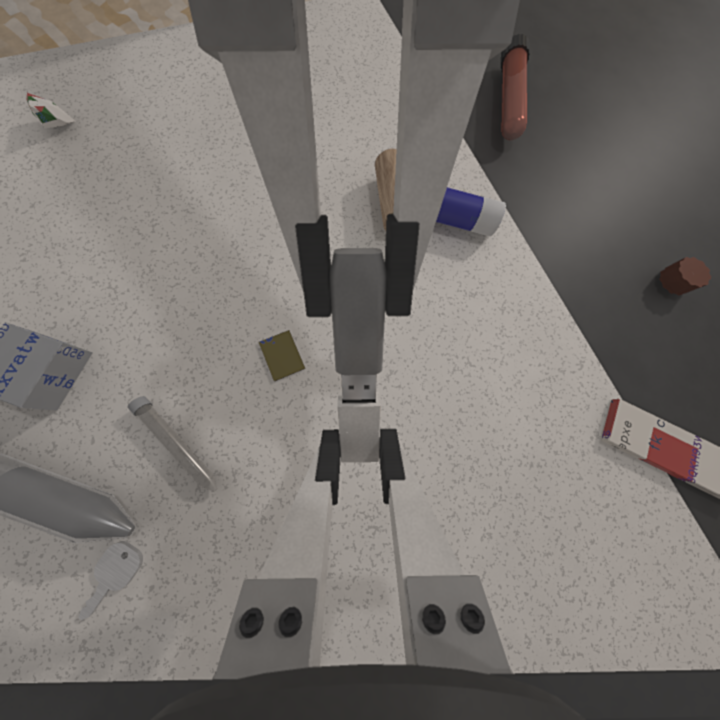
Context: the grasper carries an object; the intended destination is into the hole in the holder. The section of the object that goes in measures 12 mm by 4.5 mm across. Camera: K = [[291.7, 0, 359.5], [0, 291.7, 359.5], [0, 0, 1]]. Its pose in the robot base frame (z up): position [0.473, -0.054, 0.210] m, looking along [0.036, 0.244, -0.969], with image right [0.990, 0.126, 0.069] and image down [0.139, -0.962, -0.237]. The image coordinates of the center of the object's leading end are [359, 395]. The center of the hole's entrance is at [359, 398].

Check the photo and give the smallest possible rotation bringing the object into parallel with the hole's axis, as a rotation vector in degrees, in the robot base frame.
[0, 0, 0]

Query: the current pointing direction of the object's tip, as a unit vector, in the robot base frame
[0.14, -0.66, -0.74]

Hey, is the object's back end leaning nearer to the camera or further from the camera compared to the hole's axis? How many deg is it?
0 degrees

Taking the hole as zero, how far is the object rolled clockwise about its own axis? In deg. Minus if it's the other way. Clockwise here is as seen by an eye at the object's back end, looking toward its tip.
0

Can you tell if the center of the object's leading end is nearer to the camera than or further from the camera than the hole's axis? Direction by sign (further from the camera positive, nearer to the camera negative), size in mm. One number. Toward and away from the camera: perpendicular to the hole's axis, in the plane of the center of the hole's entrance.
0

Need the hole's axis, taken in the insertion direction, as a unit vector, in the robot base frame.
[0.14, -0.66, -0.73]
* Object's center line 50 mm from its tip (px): [357, 252]
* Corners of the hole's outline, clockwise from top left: [342, 394], [375, 394], [376, 403], [341, 403]
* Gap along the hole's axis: 2 mm
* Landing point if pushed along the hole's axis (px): [359, 398]
